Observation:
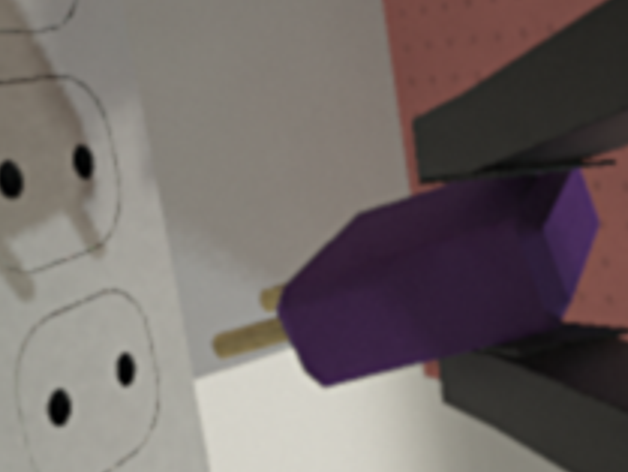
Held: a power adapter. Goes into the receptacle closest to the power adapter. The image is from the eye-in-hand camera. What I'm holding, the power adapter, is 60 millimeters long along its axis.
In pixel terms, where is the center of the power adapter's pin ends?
[242, 323]

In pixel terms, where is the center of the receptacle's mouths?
[94, 387]

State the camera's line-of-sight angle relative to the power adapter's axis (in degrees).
59°

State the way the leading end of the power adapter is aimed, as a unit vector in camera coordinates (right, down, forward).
[-0.90, 0.27, 0.33]

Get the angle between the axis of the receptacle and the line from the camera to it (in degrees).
54°

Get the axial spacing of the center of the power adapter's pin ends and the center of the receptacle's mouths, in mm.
24.8 mm

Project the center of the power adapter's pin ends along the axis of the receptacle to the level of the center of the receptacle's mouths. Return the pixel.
[118, 330]

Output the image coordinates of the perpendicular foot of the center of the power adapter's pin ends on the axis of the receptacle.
[222, 382]

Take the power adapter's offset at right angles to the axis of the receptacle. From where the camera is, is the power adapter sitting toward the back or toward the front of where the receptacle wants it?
back

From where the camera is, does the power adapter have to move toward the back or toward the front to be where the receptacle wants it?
front

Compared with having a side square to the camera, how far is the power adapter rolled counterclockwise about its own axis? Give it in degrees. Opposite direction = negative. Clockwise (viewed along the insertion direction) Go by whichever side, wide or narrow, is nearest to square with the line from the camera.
16

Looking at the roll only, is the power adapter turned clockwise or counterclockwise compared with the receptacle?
counterclockwise

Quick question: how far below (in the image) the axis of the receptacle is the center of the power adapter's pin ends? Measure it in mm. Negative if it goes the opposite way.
-9.7

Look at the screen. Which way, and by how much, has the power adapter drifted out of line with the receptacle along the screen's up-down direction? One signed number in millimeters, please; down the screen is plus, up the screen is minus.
-9.7 mm

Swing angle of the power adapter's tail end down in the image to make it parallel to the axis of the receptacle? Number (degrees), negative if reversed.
11

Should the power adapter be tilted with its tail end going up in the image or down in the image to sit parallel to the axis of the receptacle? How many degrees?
down, 11°

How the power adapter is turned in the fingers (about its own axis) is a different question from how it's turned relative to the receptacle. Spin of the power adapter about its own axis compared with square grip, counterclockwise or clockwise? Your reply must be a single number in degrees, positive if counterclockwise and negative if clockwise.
16

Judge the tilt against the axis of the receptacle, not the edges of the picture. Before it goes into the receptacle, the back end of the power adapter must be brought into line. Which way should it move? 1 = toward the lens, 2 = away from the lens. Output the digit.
2

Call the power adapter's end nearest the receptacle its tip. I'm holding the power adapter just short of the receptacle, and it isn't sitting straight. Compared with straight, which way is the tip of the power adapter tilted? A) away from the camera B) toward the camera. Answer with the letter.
A
